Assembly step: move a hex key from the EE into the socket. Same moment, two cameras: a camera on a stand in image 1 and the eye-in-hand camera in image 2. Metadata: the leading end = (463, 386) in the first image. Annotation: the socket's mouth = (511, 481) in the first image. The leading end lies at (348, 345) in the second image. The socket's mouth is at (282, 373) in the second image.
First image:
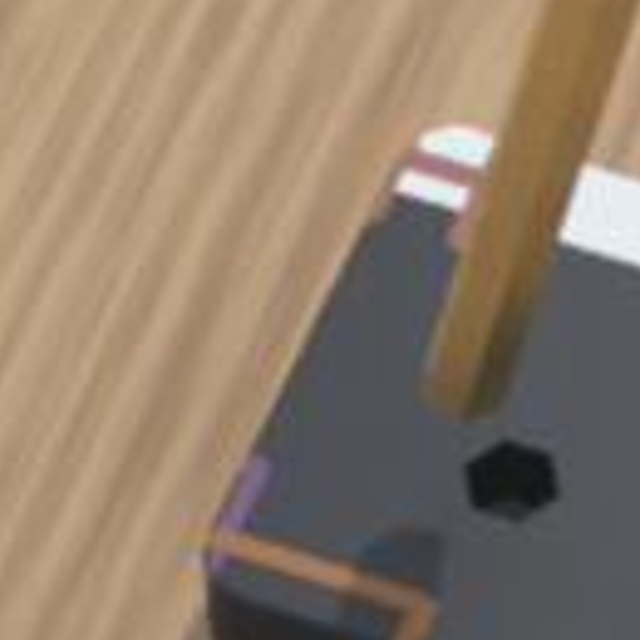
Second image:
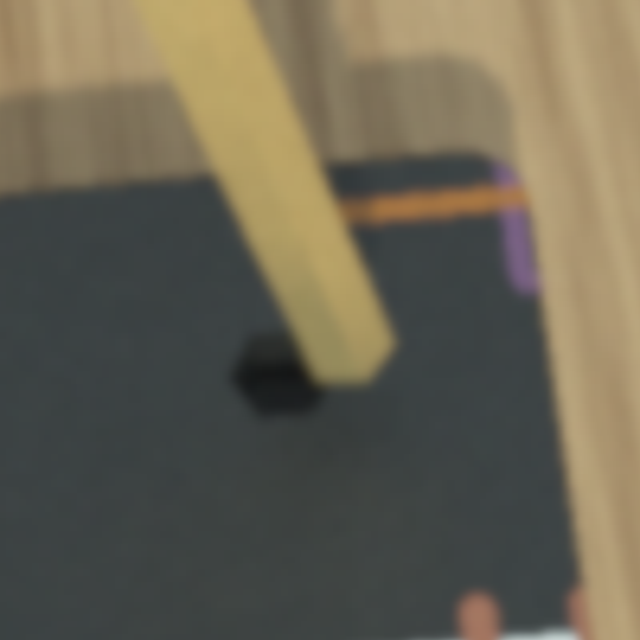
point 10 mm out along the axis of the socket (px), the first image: (510, 374)
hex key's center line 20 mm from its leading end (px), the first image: (529, 187)
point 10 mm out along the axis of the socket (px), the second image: (280, 285)
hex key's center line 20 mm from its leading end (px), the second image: (264, 162)
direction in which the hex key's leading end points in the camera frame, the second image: [0.22, 0.36, 0.91]
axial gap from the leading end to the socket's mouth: 5.4 mm
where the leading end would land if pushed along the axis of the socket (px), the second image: (347, 391)
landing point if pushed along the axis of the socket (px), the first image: (464, 443)
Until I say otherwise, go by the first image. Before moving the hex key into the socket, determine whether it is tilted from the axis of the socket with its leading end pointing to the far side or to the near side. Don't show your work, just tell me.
far side
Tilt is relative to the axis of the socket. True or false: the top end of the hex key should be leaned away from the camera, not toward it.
True
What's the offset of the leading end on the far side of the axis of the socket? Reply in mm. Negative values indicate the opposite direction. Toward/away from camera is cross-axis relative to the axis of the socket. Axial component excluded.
2.5
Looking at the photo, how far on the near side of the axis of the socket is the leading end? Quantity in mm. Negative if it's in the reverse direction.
-2.5
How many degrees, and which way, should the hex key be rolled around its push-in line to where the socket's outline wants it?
13° counterclockwise.
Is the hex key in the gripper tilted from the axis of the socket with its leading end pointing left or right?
left
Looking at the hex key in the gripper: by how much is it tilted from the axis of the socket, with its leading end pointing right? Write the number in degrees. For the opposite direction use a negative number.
-10
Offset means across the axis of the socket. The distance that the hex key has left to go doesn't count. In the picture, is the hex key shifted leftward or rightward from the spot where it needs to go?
It's shifted leftward.
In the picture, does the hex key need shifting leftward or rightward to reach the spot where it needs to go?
It needs shifting rightward.
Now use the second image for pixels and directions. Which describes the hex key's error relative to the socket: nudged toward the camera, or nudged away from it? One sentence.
It's nudged toward the camera.
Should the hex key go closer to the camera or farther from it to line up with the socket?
Farther
